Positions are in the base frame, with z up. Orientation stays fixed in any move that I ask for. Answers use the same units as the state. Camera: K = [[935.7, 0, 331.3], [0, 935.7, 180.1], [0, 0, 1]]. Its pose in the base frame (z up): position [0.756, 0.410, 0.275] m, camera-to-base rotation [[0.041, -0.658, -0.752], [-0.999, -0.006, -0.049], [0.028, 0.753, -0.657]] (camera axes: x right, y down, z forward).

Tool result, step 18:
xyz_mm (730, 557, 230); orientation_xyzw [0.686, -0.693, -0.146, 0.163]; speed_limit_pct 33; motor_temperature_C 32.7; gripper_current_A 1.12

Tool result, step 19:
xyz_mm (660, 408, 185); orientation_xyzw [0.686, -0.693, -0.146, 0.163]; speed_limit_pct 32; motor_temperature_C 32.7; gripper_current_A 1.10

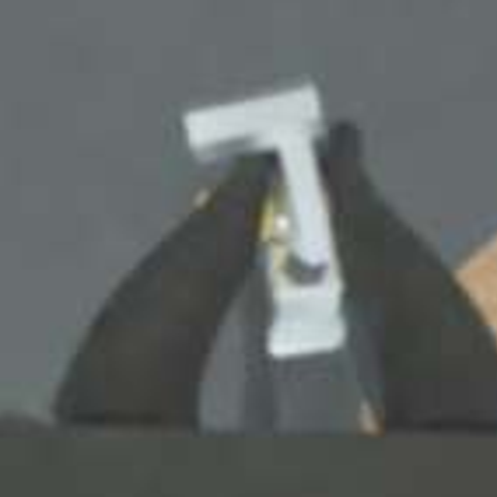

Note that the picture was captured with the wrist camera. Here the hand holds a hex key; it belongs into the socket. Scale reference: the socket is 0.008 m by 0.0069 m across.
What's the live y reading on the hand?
408 mm
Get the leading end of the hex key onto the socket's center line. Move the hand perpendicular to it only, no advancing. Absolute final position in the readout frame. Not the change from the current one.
(660, 410, 186)
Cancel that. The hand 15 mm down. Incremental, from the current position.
(0, 0, -15)
